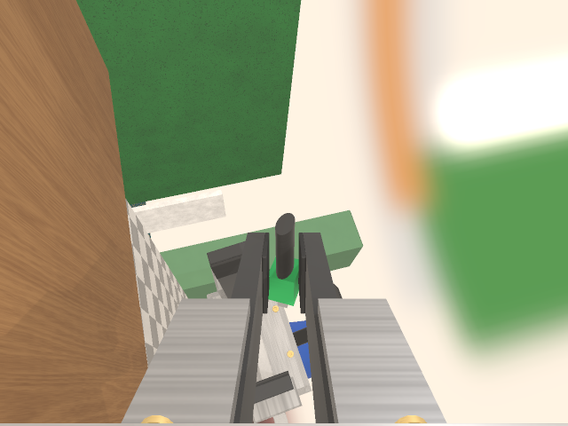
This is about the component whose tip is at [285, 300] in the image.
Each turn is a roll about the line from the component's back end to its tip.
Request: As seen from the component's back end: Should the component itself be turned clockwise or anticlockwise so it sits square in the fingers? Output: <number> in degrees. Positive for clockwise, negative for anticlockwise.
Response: -18
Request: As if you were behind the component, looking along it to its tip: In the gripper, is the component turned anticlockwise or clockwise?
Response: Clockwise
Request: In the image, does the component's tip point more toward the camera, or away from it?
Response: Away
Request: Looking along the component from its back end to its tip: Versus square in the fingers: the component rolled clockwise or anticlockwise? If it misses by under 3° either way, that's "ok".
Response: Clockwise
